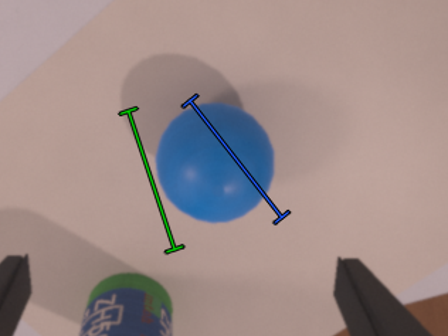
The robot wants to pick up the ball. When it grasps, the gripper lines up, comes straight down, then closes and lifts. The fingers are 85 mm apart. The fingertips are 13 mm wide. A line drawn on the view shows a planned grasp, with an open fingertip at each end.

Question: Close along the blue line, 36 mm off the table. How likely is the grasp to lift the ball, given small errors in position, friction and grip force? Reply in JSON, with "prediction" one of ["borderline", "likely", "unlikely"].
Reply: {"prediction": "likely"}
